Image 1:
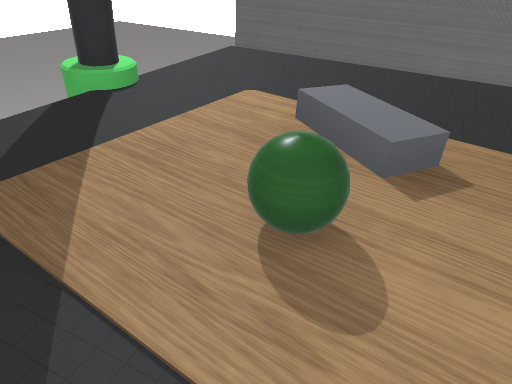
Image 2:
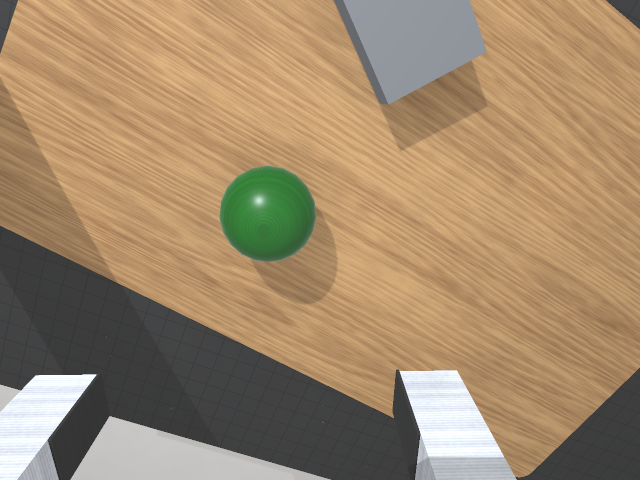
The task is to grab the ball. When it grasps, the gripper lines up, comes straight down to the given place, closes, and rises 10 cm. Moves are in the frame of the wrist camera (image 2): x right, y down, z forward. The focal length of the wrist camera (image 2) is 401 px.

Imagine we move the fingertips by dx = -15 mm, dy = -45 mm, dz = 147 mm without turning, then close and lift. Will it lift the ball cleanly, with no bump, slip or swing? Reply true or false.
true
